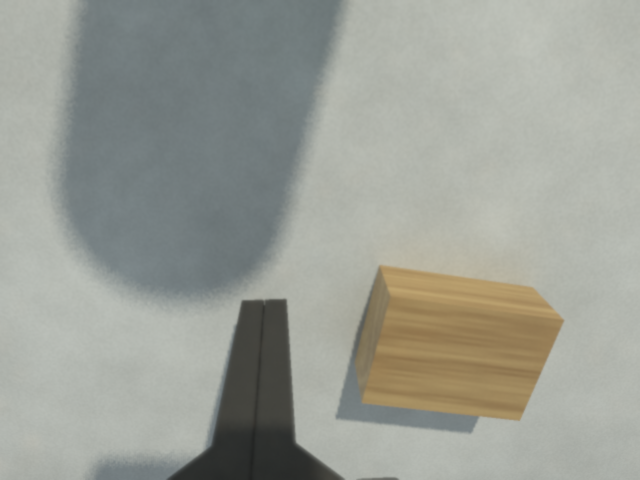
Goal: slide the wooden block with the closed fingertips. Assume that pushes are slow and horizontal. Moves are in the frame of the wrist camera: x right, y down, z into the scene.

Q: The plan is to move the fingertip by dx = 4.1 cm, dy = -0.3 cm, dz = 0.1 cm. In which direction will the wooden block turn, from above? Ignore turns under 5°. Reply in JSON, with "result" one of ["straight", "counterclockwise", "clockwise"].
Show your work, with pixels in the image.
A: The push goes from (266, 319) to (434, 306).
In the image, it goes mostly right.
The center of mass is at (449, 343). Projected to the push's height, it's at (451, 347).
The push's line passes above the center of mass.
Pushing right, above the center of mass, turns it clockwise.
Answer: {"result": "clockwise"}

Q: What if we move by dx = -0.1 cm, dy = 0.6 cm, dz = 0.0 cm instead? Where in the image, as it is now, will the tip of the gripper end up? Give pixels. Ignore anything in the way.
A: (261, 345)

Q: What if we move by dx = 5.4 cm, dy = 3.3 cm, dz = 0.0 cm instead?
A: (486, 454)

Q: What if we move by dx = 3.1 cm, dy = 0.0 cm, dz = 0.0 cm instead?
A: (391, 319)
